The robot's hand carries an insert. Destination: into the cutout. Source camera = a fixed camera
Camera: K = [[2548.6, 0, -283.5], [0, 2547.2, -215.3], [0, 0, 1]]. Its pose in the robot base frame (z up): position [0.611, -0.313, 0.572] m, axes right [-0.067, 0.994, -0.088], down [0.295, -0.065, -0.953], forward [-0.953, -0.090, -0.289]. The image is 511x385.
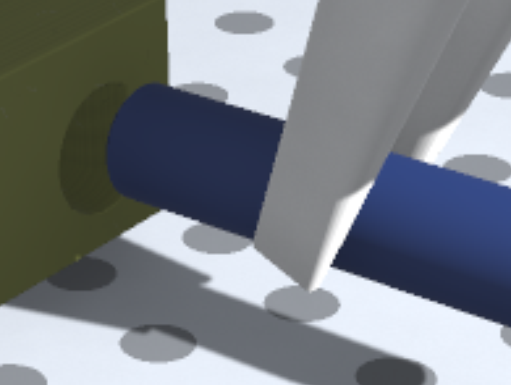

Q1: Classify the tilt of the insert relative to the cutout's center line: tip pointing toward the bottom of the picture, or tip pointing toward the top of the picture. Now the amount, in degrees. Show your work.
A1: Tip at (139, 139)
50 mm back along its center line: (349, 205)
If it were straight, that would be at (349, 205)
The difference has a component of 0.0 px toward the bottom of the picture
At about 5.26 px/mm, that's 0.0 / 5.26 = 0.0 mm
Its rear end leans asin(0.0 / 50) = 0° that way
Answer: 0°

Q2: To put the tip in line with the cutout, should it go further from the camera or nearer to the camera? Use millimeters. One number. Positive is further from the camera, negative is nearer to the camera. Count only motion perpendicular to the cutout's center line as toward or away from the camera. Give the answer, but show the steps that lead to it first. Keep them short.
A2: Tip at (139, 139), cutout at (103, 149)
Gap along the axis ≈ 6.4 mm
Pushed straight in, it lands at (114, 131)
Its miss has a component of 5.5 px further from the camera
Scale that way ≈ 2.85 px/mm
Offset = 5.5 / 2.85 = 1.9 mm
Answer: -1.9

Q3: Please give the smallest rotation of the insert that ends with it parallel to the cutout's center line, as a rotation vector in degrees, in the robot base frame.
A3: [0, 0, 0]

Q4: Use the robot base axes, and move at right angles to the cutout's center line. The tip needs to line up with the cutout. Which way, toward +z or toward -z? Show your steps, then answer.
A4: Move toward the bottom of the picture ≈ 4.3 mm, along [0.38, -0.36, -0.85]
Move further from the camera ≈ -1.9 mm, along [-0.62, 0.58, -0.52]
z: 4.3 × -0.85 + -1.9 × -0.52 = -2.7 mm
Answer: -z

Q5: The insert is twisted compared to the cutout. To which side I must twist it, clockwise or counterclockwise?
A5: Clockwise

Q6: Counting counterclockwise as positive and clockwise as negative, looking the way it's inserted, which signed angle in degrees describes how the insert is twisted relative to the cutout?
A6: 4°

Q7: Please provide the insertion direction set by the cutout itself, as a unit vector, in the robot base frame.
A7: [-0.68, -0.73, 0.00]

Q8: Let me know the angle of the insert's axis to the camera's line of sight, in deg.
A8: 55°

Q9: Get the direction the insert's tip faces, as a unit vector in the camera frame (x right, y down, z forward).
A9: [-0.68, -0.15, 0.72]

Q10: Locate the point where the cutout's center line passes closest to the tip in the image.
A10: (128, 157)

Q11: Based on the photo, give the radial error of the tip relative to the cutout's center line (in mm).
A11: 4.7 mm
